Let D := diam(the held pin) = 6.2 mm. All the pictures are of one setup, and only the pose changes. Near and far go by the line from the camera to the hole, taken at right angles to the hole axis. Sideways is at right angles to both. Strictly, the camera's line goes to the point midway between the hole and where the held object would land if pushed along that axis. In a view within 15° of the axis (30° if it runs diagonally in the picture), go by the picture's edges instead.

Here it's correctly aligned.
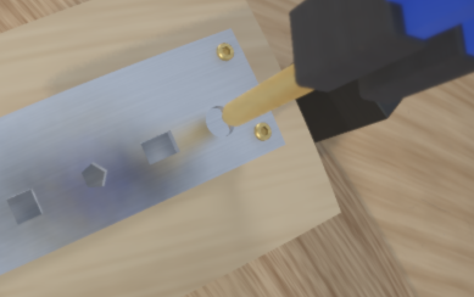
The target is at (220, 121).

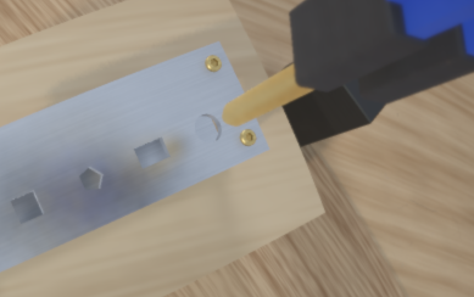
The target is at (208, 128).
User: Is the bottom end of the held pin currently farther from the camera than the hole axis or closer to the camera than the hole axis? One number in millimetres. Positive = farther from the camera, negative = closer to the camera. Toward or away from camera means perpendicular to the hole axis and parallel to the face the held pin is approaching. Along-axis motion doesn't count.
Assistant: -2

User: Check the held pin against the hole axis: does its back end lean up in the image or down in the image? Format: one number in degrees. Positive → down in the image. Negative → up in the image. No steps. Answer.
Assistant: 0

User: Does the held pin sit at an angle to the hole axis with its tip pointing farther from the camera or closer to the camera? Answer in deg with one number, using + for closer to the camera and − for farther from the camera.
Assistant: 0

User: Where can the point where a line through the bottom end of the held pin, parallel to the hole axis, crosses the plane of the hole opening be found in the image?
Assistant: (202, 131)

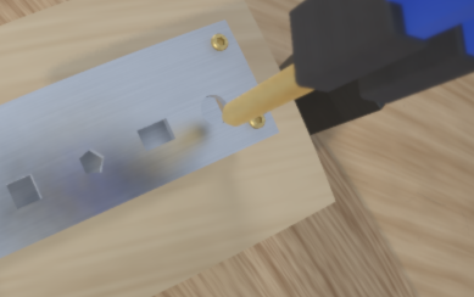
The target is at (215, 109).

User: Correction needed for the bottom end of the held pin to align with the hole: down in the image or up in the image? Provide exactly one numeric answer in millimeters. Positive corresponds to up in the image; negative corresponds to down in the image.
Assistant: 3

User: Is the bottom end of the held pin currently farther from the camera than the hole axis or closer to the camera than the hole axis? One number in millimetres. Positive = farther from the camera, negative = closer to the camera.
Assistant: -2

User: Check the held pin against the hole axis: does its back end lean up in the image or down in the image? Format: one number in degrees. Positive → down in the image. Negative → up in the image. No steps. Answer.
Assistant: 0

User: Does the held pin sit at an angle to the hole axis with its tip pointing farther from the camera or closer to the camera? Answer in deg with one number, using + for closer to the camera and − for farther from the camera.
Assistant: 0

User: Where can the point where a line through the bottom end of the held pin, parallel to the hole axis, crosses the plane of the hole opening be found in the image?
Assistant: (215, 124)

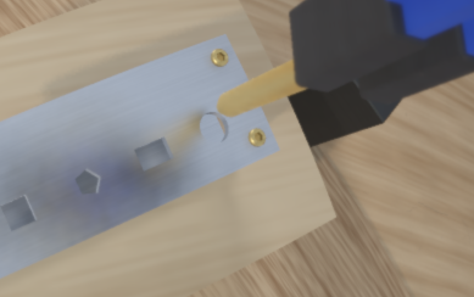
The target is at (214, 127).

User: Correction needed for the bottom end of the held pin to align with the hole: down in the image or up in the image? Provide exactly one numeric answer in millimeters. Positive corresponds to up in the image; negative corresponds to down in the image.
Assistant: -3

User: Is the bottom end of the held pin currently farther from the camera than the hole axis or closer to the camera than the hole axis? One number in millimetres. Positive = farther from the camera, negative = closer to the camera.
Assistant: 2

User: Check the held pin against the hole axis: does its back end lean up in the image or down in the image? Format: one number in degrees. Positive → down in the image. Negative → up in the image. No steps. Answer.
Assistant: 3

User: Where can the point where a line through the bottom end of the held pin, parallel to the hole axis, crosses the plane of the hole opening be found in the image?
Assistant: (213, 112)

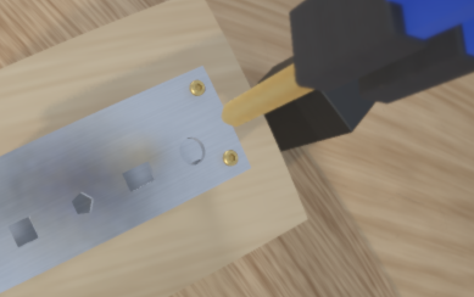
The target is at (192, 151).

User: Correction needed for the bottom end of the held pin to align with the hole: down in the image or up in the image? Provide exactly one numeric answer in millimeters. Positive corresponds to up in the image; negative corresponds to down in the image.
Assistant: -5

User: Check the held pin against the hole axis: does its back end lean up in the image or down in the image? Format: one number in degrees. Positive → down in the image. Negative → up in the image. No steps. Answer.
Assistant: -2

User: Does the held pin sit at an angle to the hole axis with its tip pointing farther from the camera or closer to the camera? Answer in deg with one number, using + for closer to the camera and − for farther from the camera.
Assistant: 1

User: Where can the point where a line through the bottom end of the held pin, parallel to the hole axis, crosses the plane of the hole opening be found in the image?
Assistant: (187, 135)

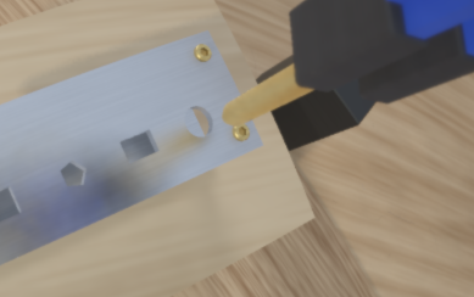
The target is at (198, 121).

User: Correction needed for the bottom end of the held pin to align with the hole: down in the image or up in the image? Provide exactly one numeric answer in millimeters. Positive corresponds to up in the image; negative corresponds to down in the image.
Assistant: 3

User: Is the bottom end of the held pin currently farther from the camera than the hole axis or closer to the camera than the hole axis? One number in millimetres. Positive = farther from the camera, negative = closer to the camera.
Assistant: 4

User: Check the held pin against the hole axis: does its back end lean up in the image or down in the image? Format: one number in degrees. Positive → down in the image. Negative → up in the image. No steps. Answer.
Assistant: 0

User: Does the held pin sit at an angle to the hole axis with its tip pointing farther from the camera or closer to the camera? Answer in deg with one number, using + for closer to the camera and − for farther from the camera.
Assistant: -5

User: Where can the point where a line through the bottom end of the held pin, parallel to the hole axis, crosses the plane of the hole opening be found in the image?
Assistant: (216, 123)

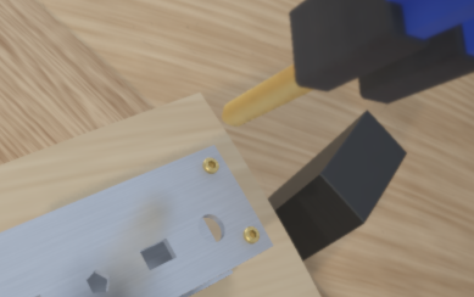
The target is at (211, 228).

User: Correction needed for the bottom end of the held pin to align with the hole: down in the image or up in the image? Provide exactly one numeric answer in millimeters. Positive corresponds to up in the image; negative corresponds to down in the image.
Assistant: -16

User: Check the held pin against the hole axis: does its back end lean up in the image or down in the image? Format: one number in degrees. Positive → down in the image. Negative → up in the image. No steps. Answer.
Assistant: 12

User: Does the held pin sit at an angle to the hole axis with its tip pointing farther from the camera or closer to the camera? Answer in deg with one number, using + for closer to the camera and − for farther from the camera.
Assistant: -14

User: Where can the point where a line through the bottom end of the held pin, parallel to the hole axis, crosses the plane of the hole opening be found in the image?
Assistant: (190, 164)
